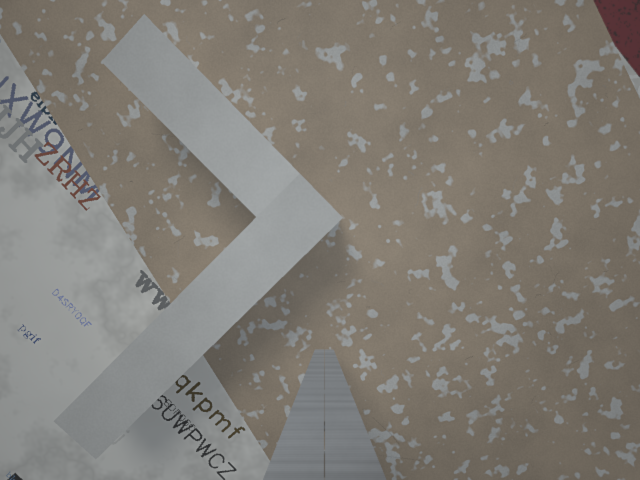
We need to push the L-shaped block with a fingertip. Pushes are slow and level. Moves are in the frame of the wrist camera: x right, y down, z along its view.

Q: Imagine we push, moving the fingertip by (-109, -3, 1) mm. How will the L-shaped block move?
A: It slides, and turns clockwise by about 20° (seen from above).

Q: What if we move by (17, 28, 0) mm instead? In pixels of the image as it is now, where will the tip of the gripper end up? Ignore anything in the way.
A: (360, 415)
